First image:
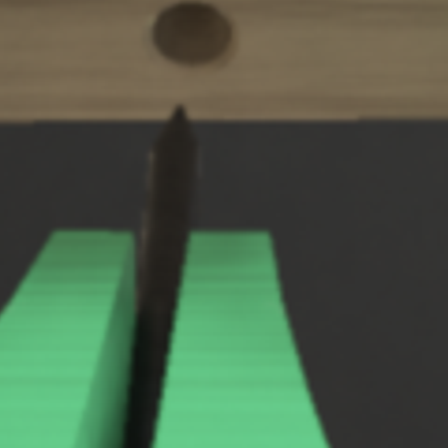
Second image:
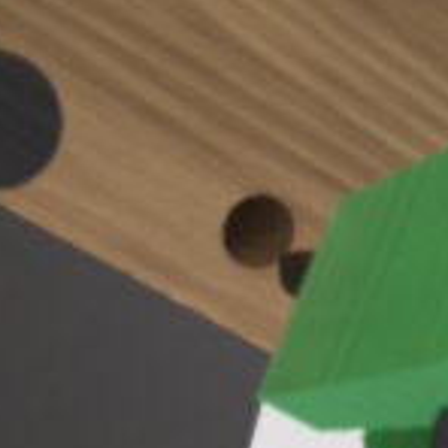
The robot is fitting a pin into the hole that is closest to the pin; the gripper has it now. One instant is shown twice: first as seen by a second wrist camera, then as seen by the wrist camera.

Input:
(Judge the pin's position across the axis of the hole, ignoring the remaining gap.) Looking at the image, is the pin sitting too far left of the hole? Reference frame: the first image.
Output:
Yes
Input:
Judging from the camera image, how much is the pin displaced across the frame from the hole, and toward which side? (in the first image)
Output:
0.7 mm toward the left
